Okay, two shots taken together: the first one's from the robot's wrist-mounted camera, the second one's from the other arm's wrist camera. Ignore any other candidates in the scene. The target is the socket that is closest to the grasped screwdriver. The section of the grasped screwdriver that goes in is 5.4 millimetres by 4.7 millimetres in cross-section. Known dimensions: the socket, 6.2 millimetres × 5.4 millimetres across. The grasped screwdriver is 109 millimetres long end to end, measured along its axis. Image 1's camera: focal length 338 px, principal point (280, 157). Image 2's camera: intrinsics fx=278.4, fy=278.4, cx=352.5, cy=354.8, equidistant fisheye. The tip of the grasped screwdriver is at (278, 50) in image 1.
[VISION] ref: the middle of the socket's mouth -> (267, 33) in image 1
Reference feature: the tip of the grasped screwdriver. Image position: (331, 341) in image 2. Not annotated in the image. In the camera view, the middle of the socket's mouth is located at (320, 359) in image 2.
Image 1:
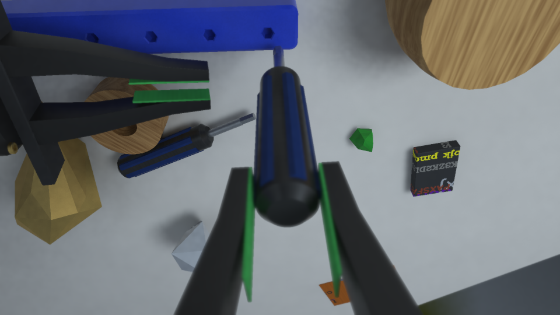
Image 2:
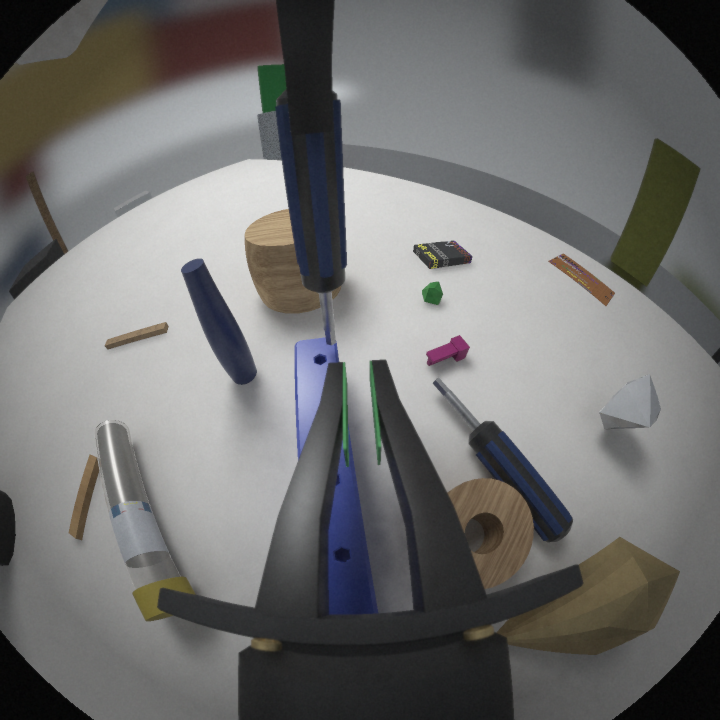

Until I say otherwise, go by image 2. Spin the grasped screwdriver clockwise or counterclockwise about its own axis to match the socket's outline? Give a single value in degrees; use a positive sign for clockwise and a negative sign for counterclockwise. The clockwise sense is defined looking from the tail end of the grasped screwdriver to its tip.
2

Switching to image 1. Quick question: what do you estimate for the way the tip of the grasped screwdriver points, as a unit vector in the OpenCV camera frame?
[-0.03, -0.64, 0.77]

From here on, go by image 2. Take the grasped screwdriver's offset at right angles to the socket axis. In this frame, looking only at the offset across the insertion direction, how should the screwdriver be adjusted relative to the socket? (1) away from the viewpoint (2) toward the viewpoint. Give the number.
2

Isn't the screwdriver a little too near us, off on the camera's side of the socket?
No

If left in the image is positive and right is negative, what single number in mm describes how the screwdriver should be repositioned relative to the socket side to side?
+6.6 mm

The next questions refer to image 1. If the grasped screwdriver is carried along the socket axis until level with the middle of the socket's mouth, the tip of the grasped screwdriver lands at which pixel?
(277, 45)

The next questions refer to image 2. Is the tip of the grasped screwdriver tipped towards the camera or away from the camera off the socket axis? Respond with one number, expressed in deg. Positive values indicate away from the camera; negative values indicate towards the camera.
0

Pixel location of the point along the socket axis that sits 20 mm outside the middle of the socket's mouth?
(315, 331)

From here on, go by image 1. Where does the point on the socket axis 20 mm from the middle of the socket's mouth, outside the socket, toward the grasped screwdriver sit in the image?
(267, 49)

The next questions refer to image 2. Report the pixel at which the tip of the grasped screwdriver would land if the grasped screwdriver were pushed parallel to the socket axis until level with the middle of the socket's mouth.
(331, 349)

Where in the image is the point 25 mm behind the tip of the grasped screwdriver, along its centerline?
(326, 303)
